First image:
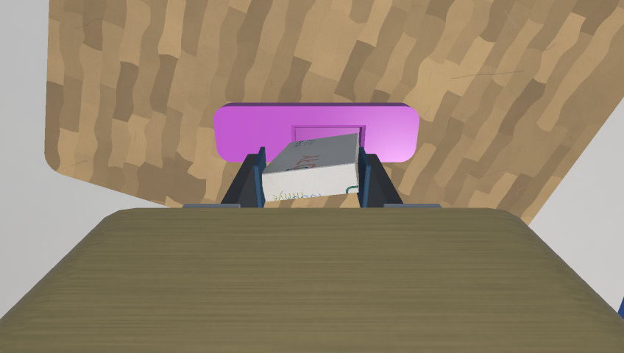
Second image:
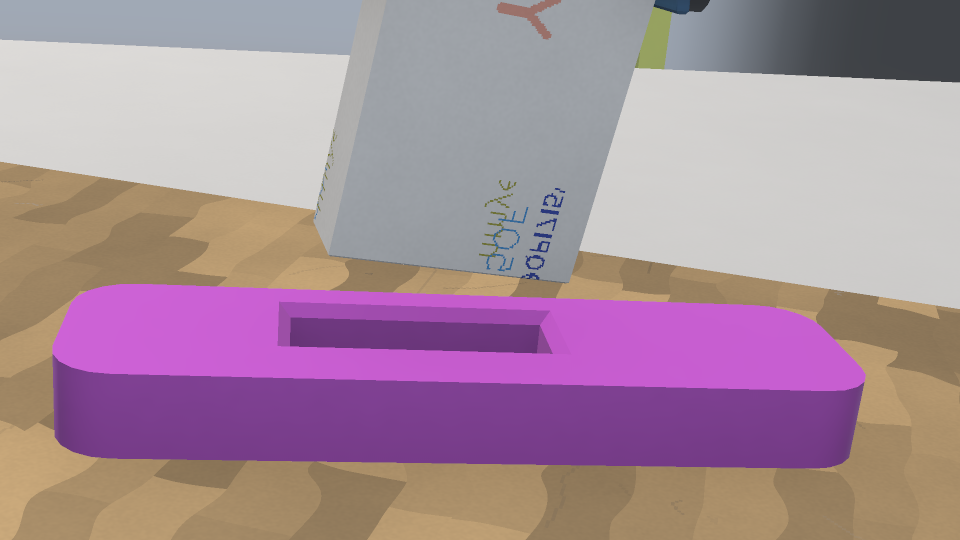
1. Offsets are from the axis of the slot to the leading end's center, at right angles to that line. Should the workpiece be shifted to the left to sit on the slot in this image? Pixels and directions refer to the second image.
Yes
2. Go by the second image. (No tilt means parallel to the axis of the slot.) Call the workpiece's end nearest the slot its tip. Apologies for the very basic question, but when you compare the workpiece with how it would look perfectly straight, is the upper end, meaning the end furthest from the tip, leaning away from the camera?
No
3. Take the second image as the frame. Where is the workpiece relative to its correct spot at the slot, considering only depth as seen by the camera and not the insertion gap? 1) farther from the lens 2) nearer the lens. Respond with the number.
1
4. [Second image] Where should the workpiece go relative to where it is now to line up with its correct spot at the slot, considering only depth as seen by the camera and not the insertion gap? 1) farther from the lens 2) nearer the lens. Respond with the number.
2
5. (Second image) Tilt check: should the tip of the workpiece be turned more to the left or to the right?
right
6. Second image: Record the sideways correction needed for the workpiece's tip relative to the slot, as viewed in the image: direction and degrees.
Right, 9°
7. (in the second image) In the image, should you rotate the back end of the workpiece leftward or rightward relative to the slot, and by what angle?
Leftward, 9°
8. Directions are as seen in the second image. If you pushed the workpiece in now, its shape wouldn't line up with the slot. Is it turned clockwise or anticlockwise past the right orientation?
It's turned anticlockwise past it.
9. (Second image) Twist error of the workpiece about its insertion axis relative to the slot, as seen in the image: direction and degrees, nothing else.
counterclockwise 10°
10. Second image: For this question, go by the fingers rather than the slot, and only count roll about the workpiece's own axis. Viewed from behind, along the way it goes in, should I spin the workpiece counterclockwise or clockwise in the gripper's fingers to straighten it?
clockwise
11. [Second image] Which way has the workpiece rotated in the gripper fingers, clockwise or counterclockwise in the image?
Counterclockwise
